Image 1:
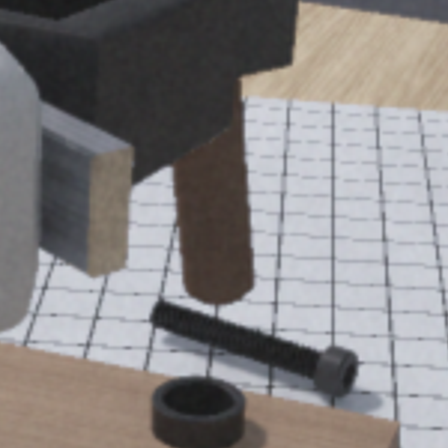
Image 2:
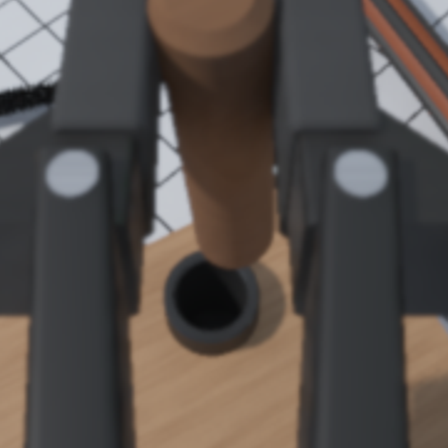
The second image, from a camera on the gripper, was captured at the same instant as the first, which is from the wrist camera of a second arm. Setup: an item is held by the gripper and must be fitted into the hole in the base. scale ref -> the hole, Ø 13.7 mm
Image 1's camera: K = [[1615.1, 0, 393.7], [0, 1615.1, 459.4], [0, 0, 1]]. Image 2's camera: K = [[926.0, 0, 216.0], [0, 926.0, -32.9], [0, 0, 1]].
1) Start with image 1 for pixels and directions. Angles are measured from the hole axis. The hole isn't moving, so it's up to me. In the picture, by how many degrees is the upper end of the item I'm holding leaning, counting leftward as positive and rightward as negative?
6°
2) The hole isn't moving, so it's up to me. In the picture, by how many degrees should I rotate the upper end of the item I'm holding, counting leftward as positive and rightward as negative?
-6°
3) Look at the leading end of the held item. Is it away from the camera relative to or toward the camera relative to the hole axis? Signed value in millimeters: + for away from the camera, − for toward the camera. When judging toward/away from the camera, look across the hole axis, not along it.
-3.3
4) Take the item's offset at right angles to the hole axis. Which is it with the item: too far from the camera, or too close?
Too close to the camera, 3.3 mm.
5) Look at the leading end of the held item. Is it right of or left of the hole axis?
Right
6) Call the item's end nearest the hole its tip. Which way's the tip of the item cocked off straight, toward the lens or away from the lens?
Away
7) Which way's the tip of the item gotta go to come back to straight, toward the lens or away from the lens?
Toward
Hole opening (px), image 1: [198, 397]
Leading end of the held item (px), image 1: [220, 293]
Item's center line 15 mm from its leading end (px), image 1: [213, 220]
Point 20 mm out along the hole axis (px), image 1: [201, 305]
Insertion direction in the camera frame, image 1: [-0.09, 0.85, 0.52]
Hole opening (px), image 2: [211, 293]
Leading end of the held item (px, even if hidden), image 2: [235, 232]
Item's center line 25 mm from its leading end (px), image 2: [228, 173]
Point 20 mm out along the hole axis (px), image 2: [207, 245]
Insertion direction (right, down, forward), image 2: [0.02, 0.68, 0.74]
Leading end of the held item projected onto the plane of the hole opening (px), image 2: [236, 292]
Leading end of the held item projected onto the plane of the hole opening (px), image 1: [215, 406]
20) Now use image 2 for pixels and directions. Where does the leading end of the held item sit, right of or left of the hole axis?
Right
